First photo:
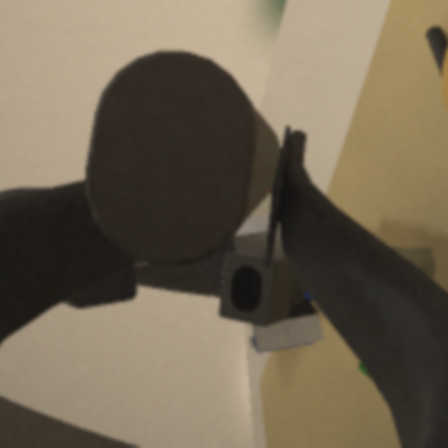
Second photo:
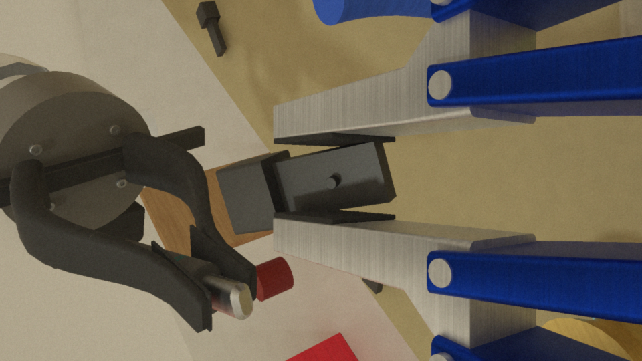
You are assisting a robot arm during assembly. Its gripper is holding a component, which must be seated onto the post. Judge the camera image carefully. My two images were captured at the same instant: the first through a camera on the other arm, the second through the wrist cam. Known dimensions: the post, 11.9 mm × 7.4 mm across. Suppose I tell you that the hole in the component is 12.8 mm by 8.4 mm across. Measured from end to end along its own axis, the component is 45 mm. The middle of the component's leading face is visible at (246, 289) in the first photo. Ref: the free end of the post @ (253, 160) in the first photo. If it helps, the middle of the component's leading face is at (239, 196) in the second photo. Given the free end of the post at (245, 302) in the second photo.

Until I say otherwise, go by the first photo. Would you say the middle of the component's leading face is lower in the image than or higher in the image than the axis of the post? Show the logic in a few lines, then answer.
Leading end at (246, 289), post at (253, 160)
Gap along the axis ≈ 9.3 mm
Pushed straight on, it lands at (242, 297)
Its miss has a component of 138.1 px toward the bottom of the picture
Scale that way ≈ 3.99 px/mm
Offset = 138.1 / 3.99 = 34.6 mm
So: lower
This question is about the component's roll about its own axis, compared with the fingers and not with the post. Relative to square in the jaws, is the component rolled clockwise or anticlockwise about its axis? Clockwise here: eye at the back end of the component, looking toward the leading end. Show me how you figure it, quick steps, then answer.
Across its leading end, its midline runs from (242, 322) to (250, 255)
Square in the fingers, that would run from (251, 323) to (241, 255)
So it's rolled about 16° anticlockwise
So: anticlockwise
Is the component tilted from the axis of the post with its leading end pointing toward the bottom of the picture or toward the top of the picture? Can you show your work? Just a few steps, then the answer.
Leading end at (246, 289)
30 mm back along its center line: (284, 282)
If it were straight, that would be at (254, 269)
The difference has a component of 11.5 px toward the bottom of the picture
At about 3.08 px/mm, that's 11.5 / 3.08 = 3.7 mm
Its back end leans asin(3.7 / 30) = 7° that way, so its leading end points toward the top of the picture
So: up
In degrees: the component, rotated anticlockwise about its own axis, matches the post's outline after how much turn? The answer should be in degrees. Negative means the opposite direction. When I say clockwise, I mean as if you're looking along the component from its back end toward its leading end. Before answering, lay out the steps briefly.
Across its leading end, its midline runs from (242, 322) to (250, 255)
Matched to the post, that would run from (241, 322) to (250, 255)
So it's rolled about 1° clockwise
So: 1
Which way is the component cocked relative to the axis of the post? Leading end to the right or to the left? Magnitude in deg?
left, 18°
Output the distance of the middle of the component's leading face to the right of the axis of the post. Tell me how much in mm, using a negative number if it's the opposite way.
-2.1
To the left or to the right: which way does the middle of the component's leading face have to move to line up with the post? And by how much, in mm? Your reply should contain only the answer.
right, 2.1 mm
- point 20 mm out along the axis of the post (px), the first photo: (258, 160)
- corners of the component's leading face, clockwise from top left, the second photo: (213, 171), (244, 159), (262, 218), (234, 236)
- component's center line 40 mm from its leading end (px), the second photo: (367, 172)
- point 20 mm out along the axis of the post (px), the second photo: (286, 317)
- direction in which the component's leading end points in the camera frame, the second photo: [-0.84, 0.16, 0.51]
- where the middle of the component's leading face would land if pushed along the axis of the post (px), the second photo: (221, 194)
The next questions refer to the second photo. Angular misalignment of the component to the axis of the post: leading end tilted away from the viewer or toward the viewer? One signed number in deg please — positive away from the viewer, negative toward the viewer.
-12
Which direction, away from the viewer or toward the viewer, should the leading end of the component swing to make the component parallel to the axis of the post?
away
